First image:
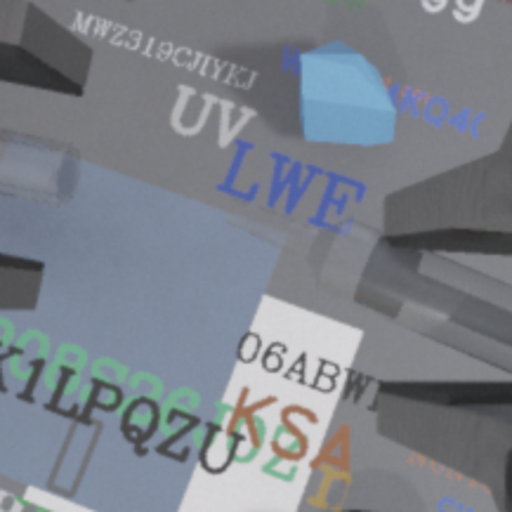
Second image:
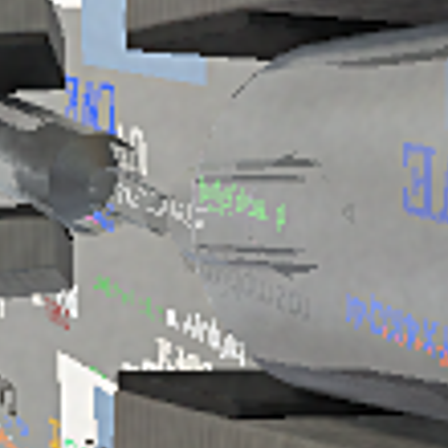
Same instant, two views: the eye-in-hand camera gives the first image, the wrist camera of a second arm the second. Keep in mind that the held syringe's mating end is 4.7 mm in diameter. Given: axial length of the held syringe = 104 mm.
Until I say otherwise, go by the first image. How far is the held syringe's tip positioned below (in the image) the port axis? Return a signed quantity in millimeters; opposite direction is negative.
0.1
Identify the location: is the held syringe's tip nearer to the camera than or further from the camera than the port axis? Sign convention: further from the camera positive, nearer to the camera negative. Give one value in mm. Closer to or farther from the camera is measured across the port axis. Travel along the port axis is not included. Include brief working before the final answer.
The first image: tip at [231, 210], port at [68, 175]
The second image: tip at [163, 214], port at [211, 213]
Let g be the gap along the axis, d the offset away from the first image's camera, and s the offset downward in the first image
s ≈ 0.1 mm
In the first image it looks 21.7 mm out along the axis: 0.92 g + 0.39 d = 21.7
In the second image it looks 4.6 mm out along the axis: 0.47 g - 0.88 d - 0.06 s = 4.6
Solving: g = 21.0 mm, d = 6.0 mm
=> 6.0
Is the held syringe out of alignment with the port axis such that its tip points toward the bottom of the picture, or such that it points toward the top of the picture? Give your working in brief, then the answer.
Tip at [231, 210]
30 mm back along its center line: [433, 296]
If it were straight, that would be at [446, 255]
The difference has a component of 42.6 px toward the bottom of the picture
At about 7.47 px/mm, that's 42.6 / 7.47 = 5.7 mm
Its back end leans asin(5.7 / 30) = 11° that way, so its tip points toward the top of the picture
=> Up
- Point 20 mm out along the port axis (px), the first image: [213, 205]
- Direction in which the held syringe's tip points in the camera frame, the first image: [-0.91, -0.39, 0.11]
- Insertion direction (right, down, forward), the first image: [-0.97, -0.21, 0.09]
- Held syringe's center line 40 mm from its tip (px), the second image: [10, 144]
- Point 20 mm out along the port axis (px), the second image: [110, 210]
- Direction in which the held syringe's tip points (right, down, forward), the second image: [0.40, 0.18, -0.90]
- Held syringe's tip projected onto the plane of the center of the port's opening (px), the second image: [274, 218]
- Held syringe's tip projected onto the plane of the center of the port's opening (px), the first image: [85, 179]
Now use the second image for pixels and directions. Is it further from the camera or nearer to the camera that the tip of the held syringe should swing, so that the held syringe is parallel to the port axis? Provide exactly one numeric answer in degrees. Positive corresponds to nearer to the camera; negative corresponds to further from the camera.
1
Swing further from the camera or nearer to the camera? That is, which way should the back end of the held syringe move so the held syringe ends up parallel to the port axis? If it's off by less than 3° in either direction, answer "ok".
ok
